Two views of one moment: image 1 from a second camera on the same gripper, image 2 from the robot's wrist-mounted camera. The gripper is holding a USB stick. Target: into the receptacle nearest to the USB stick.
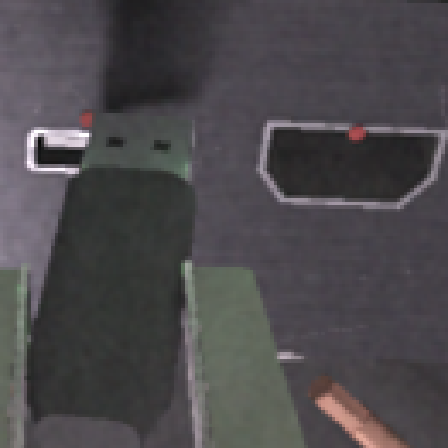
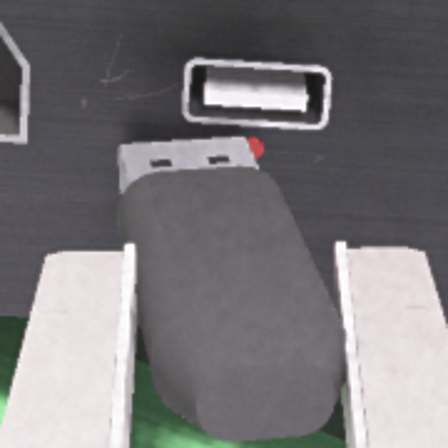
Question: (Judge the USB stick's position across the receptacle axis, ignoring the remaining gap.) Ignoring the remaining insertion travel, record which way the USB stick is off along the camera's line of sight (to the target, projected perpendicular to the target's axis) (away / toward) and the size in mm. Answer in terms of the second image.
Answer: Away, 6 mm

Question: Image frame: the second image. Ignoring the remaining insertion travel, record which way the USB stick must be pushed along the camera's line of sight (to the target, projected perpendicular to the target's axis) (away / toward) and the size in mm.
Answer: Toward, 6 mm

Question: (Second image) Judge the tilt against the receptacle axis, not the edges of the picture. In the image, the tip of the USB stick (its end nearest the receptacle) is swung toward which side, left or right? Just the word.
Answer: left

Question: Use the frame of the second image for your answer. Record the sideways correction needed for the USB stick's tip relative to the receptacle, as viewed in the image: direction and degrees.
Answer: Right, 8.3°

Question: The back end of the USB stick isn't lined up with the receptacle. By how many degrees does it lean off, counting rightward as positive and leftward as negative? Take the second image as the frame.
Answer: +8.3°

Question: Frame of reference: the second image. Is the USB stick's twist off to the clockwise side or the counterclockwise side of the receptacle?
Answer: counterclockwise

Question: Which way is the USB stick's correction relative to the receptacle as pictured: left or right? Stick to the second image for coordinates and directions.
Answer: Right

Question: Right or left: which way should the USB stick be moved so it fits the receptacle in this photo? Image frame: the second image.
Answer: right

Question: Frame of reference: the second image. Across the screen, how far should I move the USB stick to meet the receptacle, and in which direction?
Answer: 7 mm to the right
